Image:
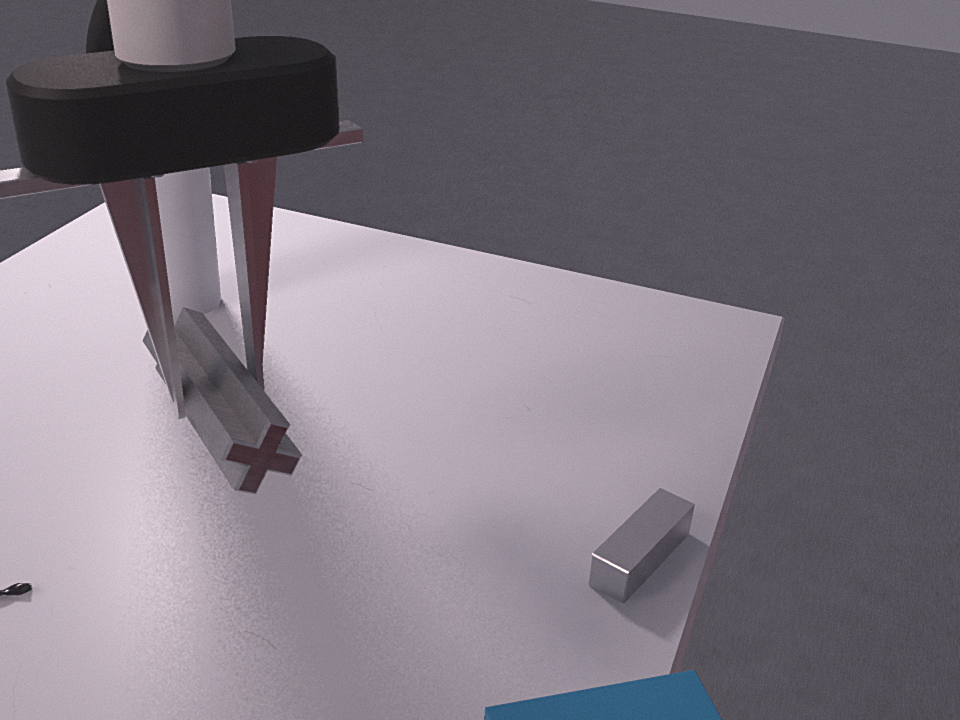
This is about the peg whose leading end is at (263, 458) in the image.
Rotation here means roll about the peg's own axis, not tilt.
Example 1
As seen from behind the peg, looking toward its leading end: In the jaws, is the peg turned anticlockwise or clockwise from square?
Anticlockwise
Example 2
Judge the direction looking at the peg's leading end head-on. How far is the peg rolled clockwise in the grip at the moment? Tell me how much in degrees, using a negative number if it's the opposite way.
31
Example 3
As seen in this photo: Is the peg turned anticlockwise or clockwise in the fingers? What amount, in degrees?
Clockwise, 31°
